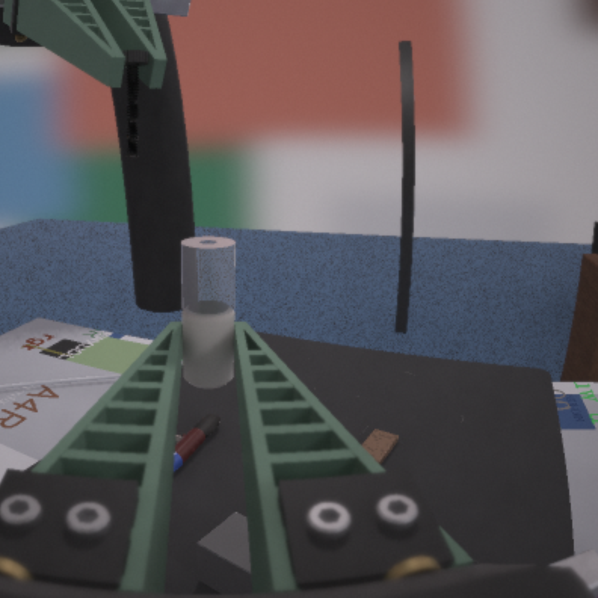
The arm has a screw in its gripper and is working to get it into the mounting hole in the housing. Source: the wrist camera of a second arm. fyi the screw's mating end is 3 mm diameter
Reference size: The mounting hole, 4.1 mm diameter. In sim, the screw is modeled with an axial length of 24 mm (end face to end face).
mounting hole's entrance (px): (208, 242)
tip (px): (132, 157)
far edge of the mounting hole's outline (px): (207, 240)
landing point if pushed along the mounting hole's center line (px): (134, 242)
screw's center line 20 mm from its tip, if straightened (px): (132, 71)
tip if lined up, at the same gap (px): (208, 156)

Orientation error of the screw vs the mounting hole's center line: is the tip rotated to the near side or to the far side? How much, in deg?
near side, 1 degree

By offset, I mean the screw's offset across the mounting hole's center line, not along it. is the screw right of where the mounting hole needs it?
no

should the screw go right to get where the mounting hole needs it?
yes

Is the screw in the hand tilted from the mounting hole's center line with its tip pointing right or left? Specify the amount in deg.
0 degrees
